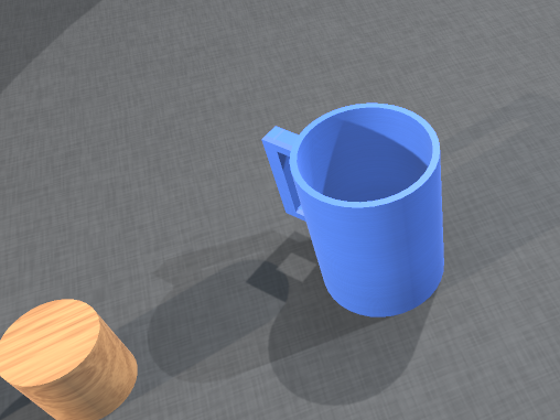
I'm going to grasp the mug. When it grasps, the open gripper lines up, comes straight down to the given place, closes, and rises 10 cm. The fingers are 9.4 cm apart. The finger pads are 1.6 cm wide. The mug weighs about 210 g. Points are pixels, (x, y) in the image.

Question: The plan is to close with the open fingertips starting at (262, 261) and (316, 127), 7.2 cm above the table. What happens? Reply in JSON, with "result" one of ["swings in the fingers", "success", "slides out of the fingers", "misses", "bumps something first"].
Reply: {"result": "success"}
